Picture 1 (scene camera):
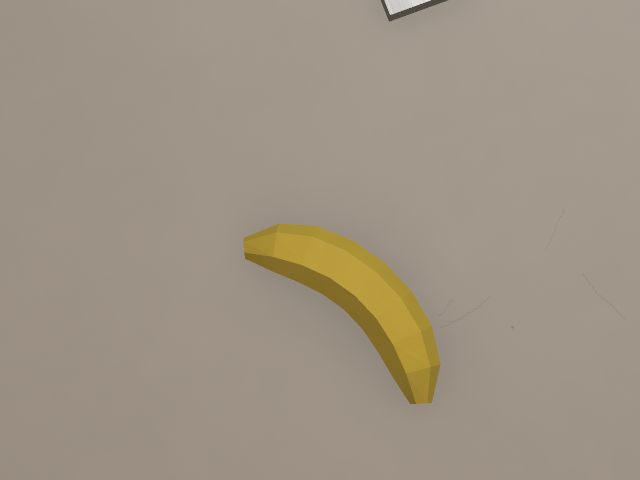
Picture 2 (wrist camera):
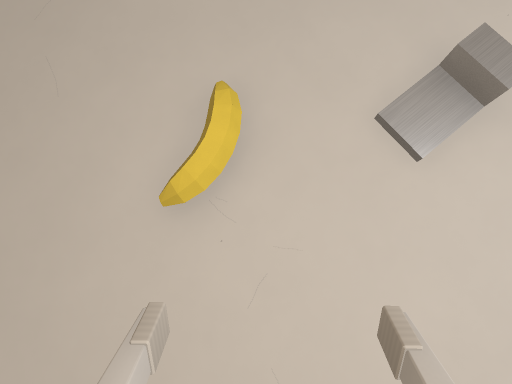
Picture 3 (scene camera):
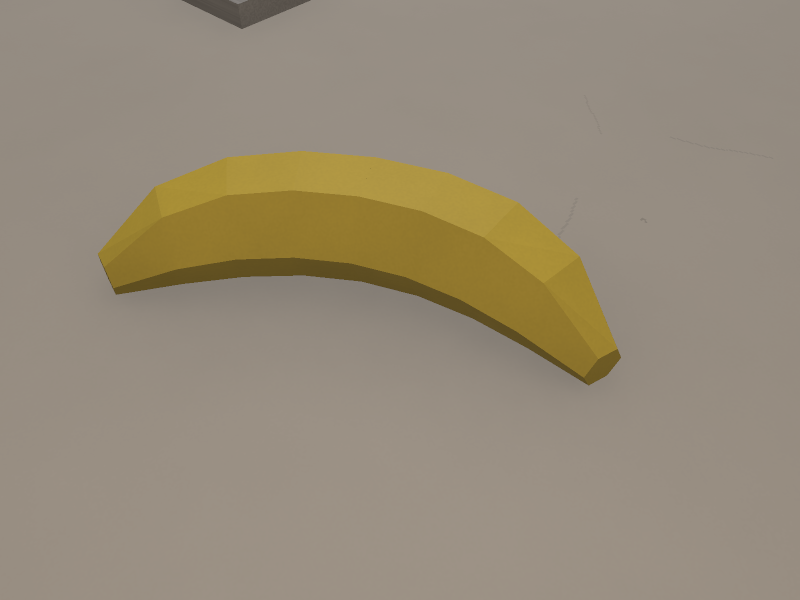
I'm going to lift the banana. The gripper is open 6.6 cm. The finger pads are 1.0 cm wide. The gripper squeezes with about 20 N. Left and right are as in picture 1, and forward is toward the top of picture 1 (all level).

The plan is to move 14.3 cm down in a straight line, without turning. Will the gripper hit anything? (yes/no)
no
